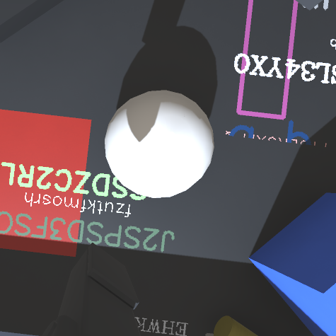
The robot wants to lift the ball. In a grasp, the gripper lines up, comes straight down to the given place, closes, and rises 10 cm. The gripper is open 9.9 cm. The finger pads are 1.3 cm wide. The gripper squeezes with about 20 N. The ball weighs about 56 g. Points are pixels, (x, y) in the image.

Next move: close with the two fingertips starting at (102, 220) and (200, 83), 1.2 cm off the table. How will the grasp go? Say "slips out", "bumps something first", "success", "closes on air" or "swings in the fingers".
success
